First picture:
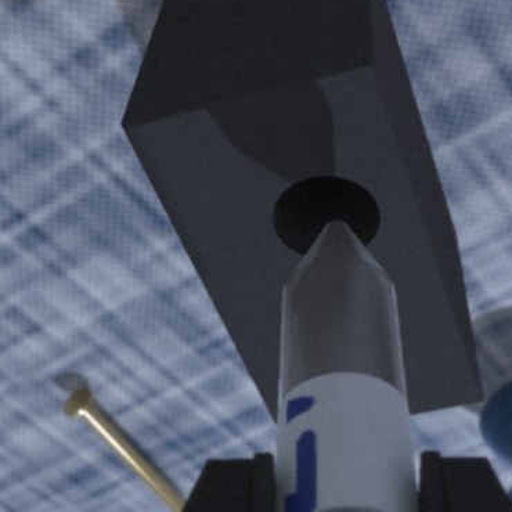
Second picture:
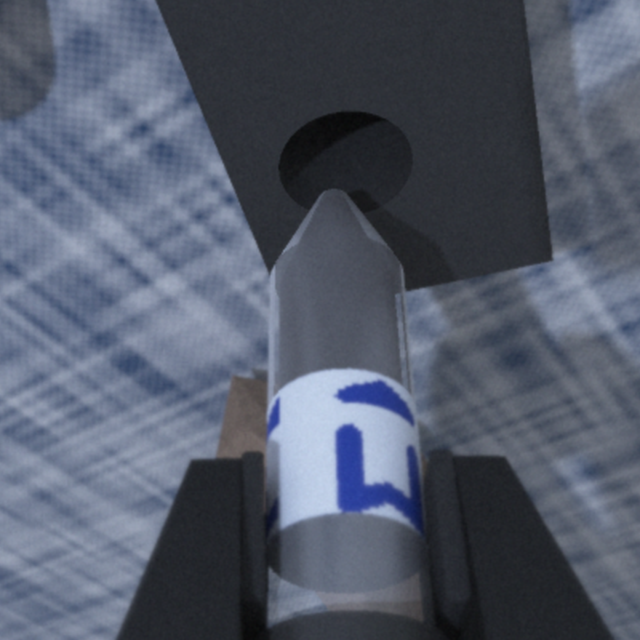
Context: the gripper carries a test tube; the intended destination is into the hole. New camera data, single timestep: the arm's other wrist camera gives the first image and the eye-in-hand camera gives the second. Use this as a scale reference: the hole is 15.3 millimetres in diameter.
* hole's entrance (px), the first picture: [326, 219]
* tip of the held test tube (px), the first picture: [336, 230]
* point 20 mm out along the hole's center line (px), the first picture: [325, 324]
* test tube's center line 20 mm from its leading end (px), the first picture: [340, 342]
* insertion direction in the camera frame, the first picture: [0.00, -0.54, 0.84]
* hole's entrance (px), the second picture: [345, 166]
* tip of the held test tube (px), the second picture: [333, 201]
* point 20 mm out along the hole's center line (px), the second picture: [355, 294]
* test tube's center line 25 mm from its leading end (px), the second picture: [339, 371]
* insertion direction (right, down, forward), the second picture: [0.01, -0.81, 0.59]
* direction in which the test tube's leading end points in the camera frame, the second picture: [0.04, -0.81, 0.59]
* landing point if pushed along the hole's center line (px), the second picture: [331, 176]
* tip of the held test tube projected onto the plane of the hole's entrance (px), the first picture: [336, 211]
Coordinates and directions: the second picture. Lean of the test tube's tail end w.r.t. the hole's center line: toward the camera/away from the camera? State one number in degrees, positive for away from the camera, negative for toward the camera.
0
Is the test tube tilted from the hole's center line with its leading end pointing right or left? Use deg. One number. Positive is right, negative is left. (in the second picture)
1
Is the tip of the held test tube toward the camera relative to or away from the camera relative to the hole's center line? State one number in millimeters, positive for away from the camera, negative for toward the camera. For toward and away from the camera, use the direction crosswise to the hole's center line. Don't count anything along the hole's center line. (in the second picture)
1.3
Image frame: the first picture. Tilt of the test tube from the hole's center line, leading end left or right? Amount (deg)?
1° left
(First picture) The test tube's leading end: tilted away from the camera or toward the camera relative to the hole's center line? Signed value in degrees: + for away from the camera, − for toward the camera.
0
